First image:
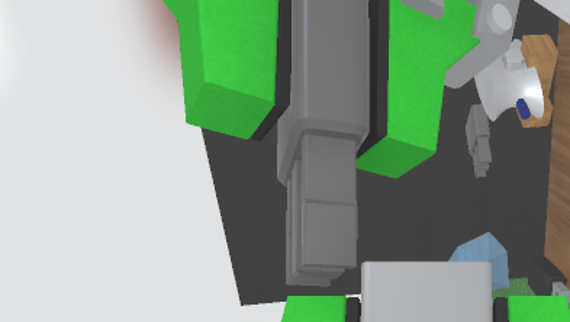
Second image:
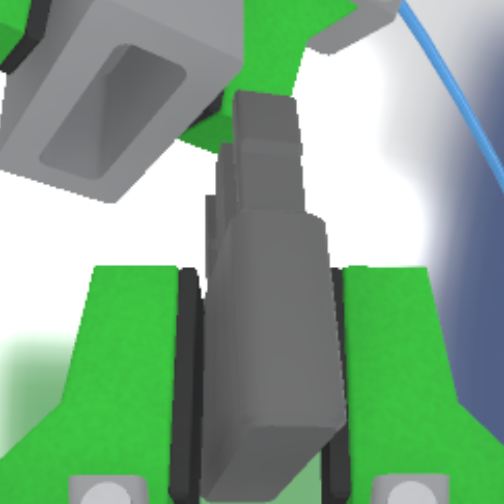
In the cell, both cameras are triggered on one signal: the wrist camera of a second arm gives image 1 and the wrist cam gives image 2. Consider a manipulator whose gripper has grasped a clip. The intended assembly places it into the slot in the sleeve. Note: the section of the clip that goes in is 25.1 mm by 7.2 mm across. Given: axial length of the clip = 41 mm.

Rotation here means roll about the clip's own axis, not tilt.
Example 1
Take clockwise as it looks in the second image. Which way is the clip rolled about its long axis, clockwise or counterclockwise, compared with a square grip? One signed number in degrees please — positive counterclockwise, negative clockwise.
-13
